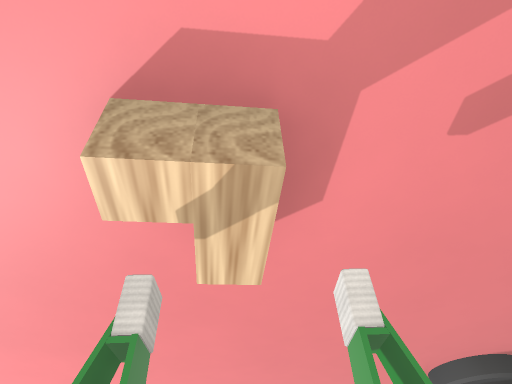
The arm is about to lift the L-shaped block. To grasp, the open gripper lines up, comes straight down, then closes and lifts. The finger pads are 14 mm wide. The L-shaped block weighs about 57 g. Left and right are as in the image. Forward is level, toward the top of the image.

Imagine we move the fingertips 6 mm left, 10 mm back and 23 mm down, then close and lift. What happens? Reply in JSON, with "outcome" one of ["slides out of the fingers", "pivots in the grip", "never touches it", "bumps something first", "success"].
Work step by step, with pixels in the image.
Open fingertips: [157, 248] and [306, 244]
Their height above the table: 26 mm
Way in: clear.
The fingers overlap it by 6 mm from their tips.
Width at the pads: 29 mm
Once gripped, the pads press on it about 5° from head-on.
Weight: about 57 g
Center of mass: [211, 192], 23 mm horizontally from the middle of where it's gripped
The pads can hold that.
Answer: {"outcome": "success"}
